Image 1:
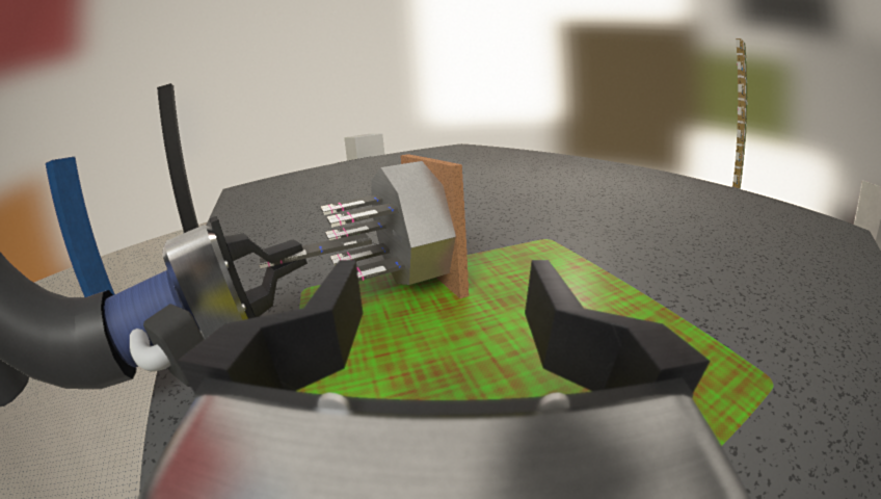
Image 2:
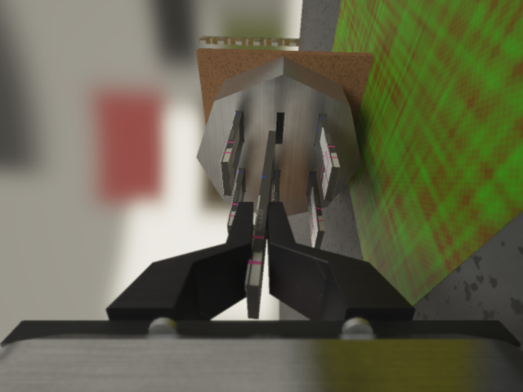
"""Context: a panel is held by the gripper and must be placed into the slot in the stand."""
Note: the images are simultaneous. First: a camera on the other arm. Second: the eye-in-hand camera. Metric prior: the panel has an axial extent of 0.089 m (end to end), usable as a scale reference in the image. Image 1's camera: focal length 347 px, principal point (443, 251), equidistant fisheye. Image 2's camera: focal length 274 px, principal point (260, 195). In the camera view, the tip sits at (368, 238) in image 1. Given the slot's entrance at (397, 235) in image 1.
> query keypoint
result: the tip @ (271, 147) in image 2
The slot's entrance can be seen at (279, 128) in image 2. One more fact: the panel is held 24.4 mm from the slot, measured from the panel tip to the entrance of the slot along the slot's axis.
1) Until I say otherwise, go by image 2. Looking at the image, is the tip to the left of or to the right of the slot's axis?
Left
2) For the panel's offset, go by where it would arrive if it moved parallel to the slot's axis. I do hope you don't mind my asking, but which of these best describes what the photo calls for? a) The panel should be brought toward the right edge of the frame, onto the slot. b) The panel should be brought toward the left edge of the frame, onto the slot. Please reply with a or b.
a
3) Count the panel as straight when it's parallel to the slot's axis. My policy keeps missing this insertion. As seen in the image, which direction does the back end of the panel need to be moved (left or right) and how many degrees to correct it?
Right, 2 degrees
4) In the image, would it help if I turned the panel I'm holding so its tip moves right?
No
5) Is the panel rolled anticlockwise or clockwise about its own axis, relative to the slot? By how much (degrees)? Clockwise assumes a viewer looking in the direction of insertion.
Anticlockwise, 1 deg
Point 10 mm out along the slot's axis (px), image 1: (385, 238)
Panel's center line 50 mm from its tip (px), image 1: (307, 251)
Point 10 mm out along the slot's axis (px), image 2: (279, 136)
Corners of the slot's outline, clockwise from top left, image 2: (276, 112), (284, 112), (282, 144), (275, 143)
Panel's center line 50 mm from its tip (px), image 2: (263, 212)
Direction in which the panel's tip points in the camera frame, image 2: [0.10, -0.65, 0.76]
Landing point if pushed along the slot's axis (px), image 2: (273, 127)
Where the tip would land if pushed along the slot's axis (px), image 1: (397, 231)
